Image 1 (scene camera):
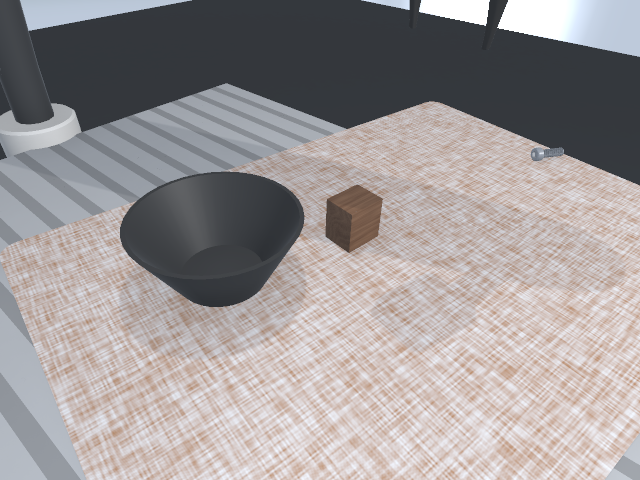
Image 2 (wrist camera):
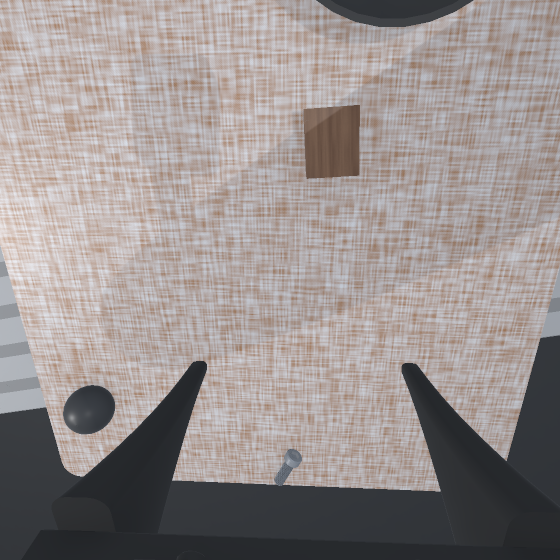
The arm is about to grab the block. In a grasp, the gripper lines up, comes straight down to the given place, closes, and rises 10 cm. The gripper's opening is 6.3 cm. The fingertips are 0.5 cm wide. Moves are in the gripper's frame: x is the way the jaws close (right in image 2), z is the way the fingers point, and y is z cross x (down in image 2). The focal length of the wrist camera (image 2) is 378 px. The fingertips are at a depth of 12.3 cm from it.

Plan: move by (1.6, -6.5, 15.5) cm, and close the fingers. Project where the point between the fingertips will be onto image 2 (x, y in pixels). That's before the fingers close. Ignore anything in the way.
(327, 143)

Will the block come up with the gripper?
Yes.
